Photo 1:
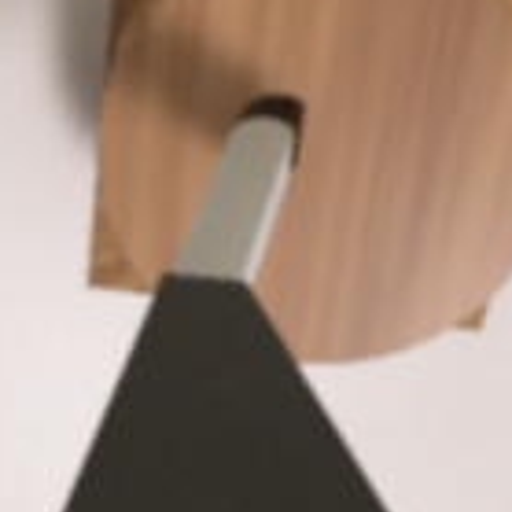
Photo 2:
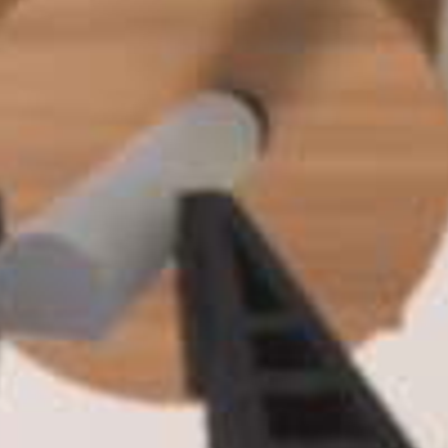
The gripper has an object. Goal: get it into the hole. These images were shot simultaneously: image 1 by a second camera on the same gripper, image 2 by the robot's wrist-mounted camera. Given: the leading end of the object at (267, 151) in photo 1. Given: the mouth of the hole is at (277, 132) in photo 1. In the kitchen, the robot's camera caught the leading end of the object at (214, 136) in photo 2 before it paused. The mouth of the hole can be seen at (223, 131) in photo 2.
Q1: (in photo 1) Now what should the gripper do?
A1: Tilt the object's back end 16.8° to the right and 13.8° toward the viewer, pivoting on its leading end. Shift the object 2 mm to the right and 1 mm toward the viewer. Then guide it straight in.
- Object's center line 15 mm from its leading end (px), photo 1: (246, 208)
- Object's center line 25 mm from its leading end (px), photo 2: (169, 180)
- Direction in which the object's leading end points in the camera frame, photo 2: [0.30, -0.24, 0.92]
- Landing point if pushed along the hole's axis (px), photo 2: (211, 121)
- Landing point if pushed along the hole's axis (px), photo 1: (265, 141)
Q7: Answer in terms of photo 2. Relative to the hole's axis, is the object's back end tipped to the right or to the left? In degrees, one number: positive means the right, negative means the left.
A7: -14.5
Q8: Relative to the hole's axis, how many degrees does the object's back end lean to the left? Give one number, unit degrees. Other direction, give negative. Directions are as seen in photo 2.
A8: 14.5
